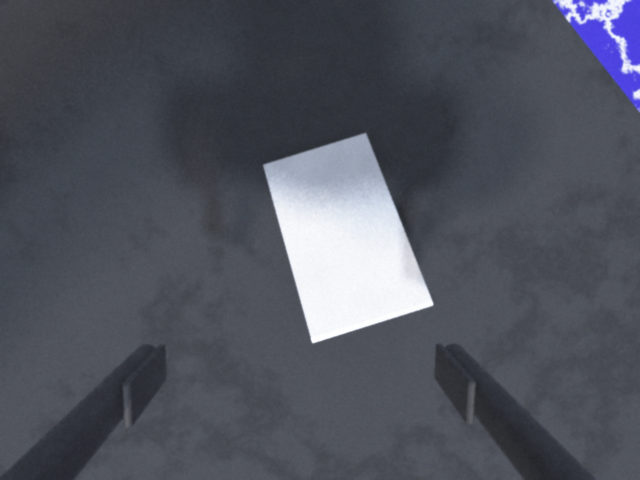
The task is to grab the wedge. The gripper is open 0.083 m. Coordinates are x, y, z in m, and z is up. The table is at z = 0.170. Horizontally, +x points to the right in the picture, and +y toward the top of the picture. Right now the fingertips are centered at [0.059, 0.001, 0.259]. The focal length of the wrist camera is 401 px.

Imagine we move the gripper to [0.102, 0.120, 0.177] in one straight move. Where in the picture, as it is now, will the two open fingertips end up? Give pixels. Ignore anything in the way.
[306, 49] and [476, 54]

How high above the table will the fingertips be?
0.007 m

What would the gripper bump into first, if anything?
Nothing

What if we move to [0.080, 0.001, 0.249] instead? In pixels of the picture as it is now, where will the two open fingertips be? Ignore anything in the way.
[242, 346] and [486, 346]

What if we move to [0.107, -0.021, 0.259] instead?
[325, 428] and [579, 425]
